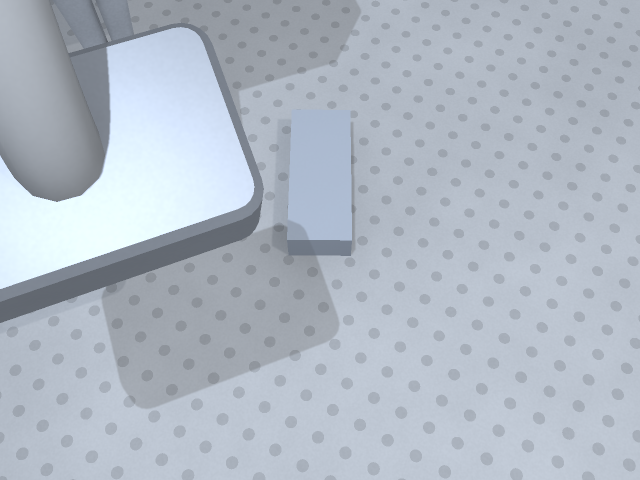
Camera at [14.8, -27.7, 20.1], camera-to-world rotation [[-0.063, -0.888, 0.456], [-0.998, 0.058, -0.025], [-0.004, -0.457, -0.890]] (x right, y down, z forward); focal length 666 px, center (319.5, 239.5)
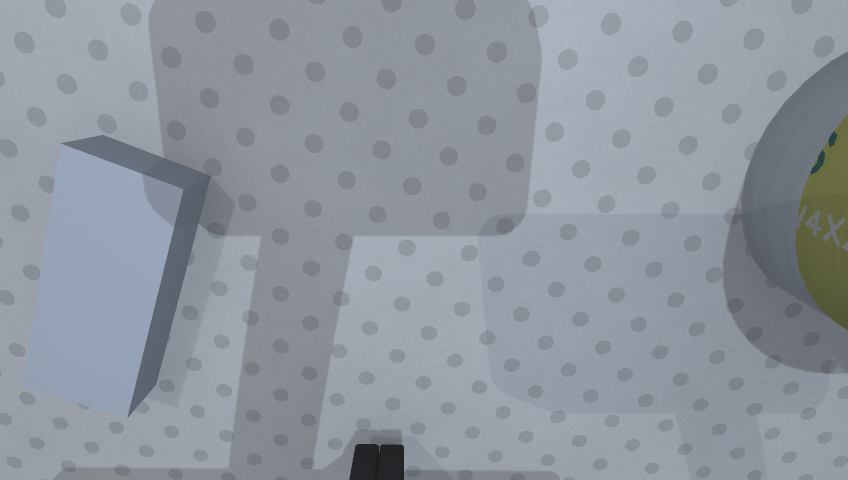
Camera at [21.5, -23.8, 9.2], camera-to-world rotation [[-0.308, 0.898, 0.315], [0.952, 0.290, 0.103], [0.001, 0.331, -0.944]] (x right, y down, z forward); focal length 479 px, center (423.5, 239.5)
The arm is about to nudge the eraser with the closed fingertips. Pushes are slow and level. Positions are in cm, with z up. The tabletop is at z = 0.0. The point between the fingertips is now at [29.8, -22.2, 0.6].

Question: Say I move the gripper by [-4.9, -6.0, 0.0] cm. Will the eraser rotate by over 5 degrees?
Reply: Yes
